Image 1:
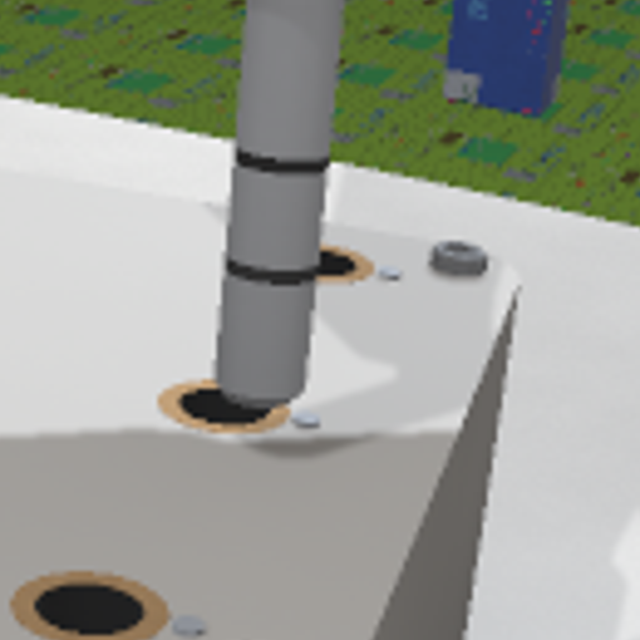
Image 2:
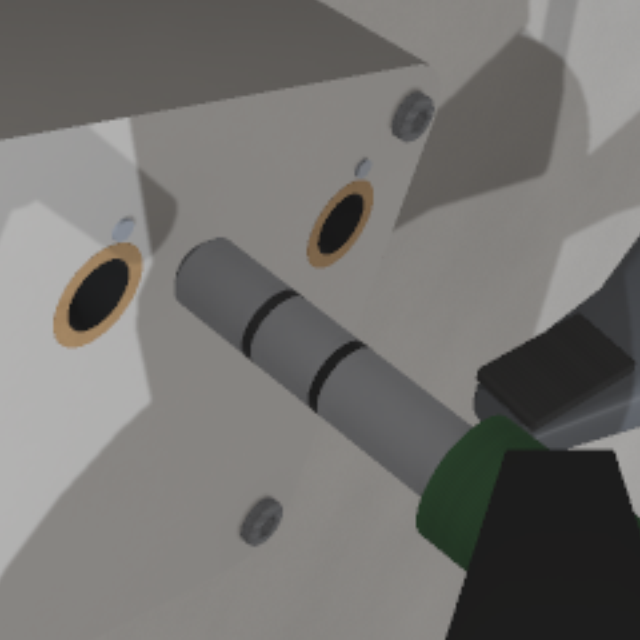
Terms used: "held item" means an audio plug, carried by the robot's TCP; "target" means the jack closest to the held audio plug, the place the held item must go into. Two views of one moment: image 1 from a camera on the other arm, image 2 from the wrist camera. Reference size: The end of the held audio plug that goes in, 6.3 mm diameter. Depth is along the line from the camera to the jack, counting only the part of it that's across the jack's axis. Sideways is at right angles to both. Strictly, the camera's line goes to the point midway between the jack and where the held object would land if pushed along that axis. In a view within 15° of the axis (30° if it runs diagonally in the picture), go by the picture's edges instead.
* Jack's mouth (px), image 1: (223, 406)
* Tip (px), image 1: (258, 397)
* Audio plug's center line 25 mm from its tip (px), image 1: (292, 38)
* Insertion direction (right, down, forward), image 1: [-0.05, 0.89, 0.45]
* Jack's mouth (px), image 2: (98, 295)
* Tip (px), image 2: (196, 265)
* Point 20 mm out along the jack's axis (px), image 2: (283, 426)
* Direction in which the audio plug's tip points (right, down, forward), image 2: [-0.76, -0.43, 0.49]
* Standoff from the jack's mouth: 4 mm
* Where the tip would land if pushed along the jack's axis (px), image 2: (163, 242)
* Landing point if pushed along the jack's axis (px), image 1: (252, 448)
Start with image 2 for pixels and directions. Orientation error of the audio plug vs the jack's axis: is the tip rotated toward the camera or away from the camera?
Away
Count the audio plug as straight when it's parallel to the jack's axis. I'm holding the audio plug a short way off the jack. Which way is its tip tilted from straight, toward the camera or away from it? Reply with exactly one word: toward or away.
away
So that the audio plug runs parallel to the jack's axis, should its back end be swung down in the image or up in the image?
Up
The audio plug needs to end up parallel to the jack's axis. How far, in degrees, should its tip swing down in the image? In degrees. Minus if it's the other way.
3
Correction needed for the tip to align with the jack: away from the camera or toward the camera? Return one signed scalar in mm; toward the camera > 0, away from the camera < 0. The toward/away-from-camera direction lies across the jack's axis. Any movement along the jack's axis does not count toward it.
3
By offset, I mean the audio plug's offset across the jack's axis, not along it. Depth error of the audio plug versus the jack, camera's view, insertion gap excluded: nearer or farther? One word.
farther
